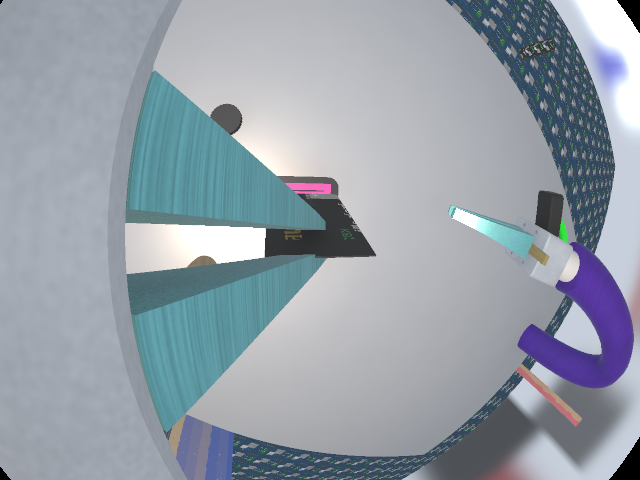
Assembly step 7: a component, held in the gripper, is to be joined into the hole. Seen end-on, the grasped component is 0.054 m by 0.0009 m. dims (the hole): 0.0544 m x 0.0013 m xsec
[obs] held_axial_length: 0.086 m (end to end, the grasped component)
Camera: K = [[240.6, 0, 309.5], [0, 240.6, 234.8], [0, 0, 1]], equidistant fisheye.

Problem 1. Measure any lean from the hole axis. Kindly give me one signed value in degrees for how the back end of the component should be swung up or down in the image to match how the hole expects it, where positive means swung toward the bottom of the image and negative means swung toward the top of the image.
-16°

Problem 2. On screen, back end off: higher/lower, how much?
Lower, 16°

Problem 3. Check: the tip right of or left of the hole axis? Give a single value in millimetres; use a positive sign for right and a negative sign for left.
2

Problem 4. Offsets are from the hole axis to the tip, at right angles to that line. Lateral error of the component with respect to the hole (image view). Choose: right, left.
Right

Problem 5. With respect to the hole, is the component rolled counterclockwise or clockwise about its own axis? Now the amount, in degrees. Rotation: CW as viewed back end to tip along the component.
0°

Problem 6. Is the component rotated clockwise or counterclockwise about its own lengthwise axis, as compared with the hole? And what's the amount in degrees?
0°
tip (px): (302,193)
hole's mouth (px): (295,190)
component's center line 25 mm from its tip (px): (306,206)
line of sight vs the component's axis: 21°
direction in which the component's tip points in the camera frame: [-0.14, -0.49, 0.86]
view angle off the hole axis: 6°
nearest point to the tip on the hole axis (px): (300,193)
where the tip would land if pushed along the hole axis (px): (297,190)
